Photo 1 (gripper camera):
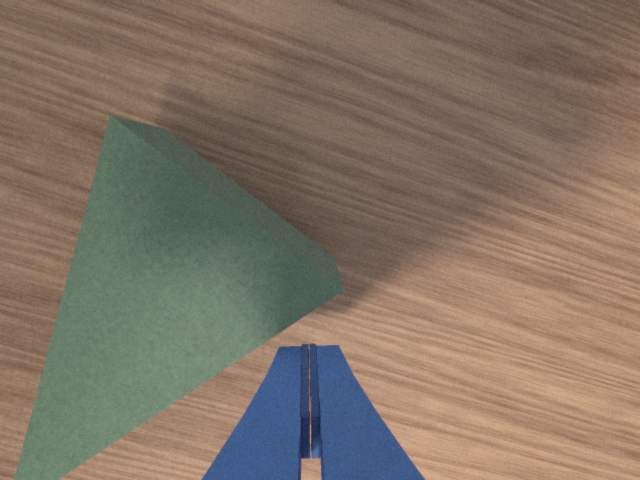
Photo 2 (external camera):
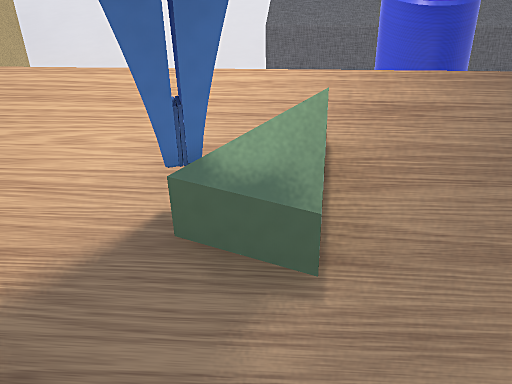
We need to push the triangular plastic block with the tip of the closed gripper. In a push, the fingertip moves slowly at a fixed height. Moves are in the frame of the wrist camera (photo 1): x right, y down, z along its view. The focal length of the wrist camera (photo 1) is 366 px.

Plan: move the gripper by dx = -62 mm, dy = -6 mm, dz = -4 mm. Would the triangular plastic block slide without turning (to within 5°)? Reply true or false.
false
